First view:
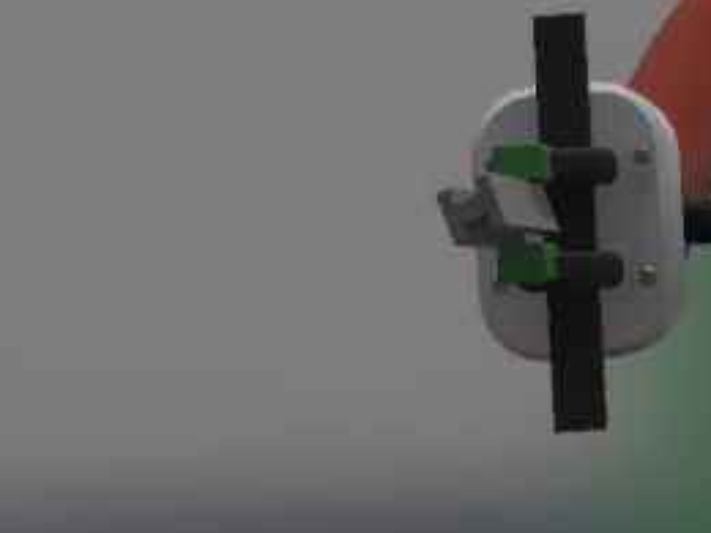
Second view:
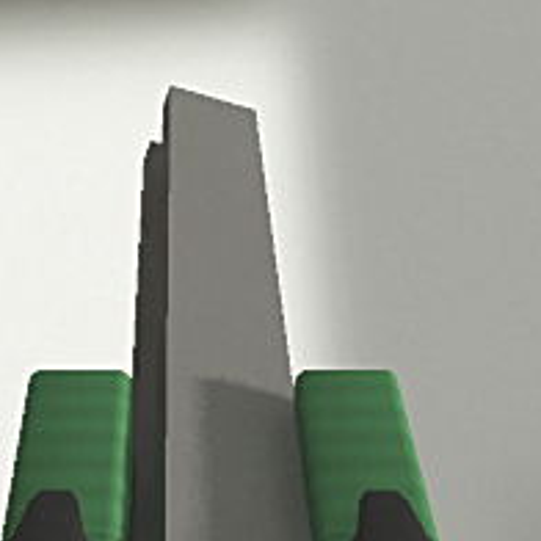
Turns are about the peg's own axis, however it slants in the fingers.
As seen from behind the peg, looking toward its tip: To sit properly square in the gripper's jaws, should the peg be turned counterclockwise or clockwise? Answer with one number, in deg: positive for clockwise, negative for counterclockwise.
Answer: -18.0
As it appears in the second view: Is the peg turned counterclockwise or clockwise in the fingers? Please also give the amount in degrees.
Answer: clockwise, 18.0°
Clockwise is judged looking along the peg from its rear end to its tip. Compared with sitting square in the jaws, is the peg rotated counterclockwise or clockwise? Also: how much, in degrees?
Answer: clockwise, 18.0°
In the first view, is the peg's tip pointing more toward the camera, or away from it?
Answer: toward
